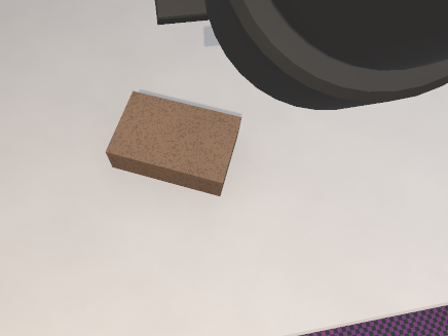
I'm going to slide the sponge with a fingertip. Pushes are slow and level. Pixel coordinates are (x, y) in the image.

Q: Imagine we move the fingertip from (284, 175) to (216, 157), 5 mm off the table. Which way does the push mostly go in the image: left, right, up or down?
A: left

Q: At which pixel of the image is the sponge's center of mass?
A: (175, 142)

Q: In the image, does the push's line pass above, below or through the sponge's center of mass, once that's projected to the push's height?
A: Through it

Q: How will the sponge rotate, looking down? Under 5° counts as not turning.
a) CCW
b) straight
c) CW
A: b
